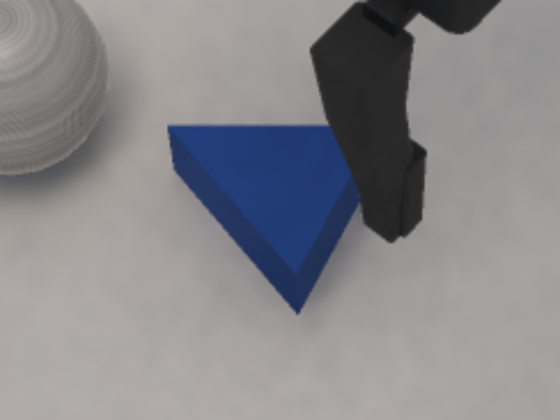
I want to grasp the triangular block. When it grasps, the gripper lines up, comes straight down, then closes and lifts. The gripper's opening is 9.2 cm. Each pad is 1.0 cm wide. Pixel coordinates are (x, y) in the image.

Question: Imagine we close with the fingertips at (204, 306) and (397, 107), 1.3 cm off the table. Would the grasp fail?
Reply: No.
